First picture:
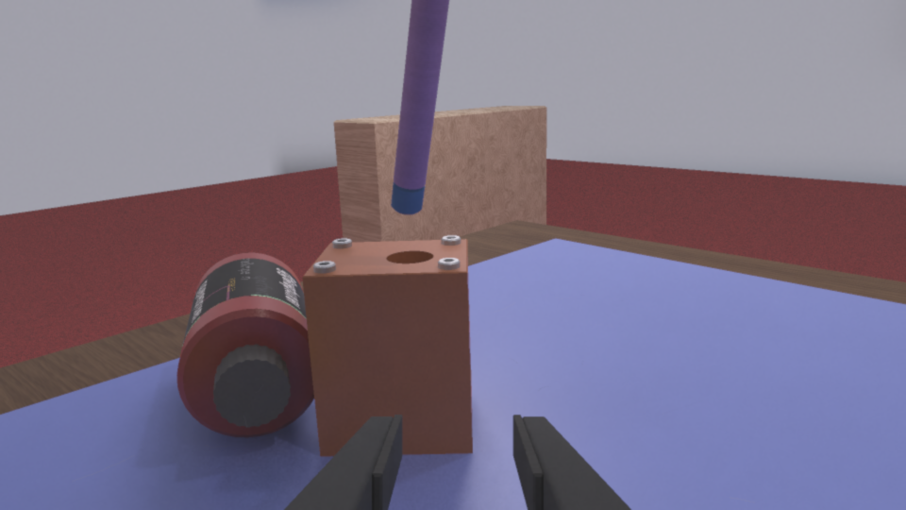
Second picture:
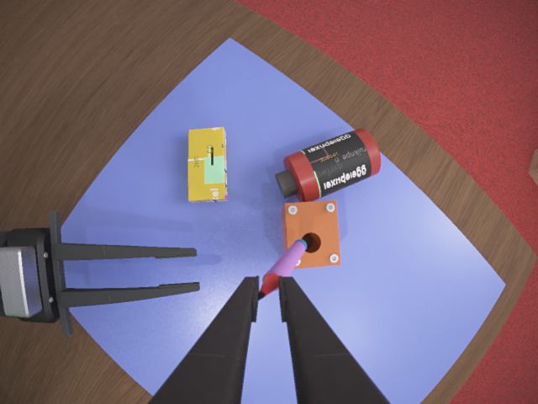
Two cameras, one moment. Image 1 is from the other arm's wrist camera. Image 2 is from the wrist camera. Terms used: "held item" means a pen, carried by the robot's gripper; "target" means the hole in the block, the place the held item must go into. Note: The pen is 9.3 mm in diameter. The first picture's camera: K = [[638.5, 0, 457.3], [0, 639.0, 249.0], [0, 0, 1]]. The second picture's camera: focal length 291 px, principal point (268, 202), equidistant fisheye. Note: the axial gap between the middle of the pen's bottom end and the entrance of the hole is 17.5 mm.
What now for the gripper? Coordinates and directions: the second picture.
Tilt the pen's rear end 16.1° right and 11.3° toward the top of the picture, pivoting on its leading end. Move the pen 9.8 mm right. Then push it straight in.

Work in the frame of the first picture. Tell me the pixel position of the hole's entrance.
(410, 257)

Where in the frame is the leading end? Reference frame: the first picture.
(406, 208)

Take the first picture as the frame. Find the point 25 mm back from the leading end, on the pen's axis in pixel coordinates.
(415, 129)

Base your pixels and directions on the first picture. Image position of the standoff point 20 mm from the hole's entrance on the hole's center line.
(406, 194)

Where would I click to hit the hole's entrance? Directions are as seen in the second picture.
(310, 242)

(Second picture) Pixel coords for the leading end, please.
(300, 245)

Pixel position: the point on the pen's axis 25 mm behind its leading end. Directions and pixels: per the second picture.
(292, 255)

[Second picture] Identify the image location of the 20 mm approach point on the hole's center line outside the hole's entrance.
(315, 243)

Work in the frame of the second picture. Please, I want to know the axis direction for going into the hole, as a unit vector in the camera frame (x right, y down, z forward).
[0.00, 0.11, 0.99]

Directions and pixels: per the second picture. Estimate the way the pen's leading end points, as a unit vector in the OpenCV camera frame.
[0.28, -0.09, 0.96]

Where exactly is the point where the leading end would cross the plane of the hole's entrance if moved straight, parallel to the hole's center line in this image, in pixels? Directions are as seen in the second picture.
(297, 244)

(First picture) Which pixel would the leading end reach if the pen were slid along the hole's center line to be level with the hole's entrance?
(409, 265)

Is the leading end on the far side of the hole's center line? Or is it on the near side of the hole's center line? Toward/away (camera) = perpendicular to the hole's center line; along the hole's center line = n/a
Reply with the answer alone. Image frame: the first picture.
Near side

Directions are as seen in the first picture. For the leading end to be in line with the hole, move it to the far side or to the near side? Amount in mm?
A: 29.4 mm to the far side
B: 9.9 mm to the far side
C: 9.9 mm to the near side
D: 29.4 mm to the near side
B
